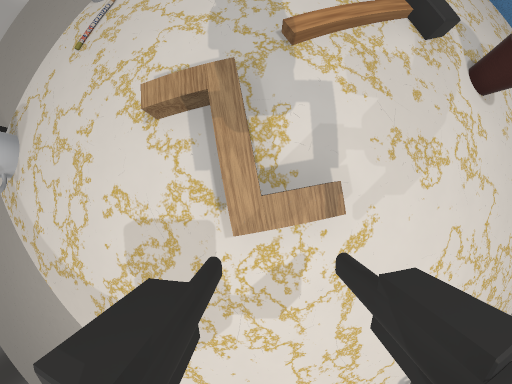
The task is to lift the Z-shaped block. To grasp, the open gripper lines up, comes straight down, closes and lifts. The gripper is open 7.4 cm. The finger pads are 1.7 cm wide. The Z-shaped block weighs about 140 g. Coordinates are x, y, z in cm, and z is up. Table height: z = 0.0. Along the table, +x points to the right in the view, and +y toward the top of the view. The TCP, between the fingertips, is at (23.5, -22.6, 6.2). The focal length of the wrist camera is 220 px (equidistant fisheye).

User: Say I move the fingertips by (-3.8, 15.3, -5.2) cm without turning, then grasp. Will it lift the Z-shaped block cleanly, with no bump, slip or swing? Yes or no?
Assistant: No

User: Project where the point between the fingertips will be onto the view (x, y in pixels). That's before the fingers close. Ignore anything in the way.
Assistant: (233, 80)

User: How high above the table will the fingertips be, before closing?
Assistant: 1.0 cm
